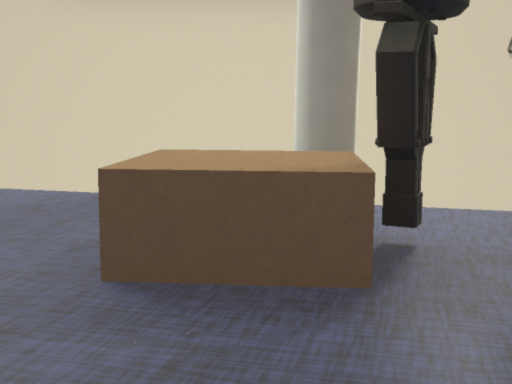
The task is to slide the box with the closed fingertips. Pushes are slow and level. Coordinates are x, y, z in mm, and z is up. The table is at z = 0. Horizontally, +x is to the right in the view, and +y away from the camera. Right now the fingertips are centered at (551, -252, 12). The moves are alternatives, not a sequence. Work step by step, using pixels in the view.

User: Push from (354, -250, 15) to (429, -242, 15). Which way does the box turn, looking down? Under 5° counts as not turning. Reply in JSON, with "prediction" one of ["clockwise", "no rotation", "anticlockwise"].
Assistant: Center of mass: (246, 206)
Path: (90, 216) to (209, 215)
Looking along the push, its line passes 40 mm left of the center of mass.
Pushing on the left turns it clockwise.
Answer: {"prediction": "clockwise"}

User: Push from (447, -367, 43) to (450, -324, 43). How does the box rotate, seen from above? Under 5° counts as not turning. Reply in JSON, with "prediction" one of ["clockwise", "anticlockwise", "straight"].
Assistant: Center of mass: (246, 206)
Path: (228, 202) to (238, 189)
The line of the push goes through the center of mass.
That leaves almost no lever to turn it.
Answer: {"prediction": "straight"}

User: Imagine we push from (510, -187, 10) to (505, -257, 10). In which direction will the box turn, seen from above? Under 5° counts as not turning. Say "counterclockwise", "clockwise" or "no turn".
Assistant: Center of mass: (246, 206)
Path: (326, 209) to (330, 228)
Looking along the push, its line passes 50 mm left of the center of mass.
Pushing on the left turns it clockwise.
Answer: clockwise

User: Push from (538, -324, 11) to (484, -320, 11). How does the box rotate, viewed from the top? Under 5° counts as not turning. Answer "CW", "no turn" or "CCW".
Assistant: Center of mass: (246, 206)
Path: (408, 252) to (303, 250)
Looking along the push, its line passes 37 mm left of the center of mass.
Pushing on the left turns it clockwise.
Answer: CW

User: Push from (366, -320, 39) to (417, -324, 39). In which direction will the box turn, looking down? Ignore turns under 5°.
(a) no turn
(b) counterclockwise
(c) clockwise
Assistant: Center of mass: (246, 206)
Path: (76, 194) to (174, 196)
Looking along the push, its line passes 46 mm right of the center of mass.
Pushing on the right turns it counterclockwise.
Answer: b

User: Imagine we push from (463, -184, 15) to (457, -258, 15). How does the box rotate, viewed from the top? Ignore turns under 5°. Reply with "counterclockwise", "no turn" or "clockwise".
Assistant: Center of mass: (246, 206)
Path: (261, 203) to (253, 221)
Looking along the push, its line passes 2 mm left of the center of mass.
That leaves almost no lever to turn it.
Answer: no turn
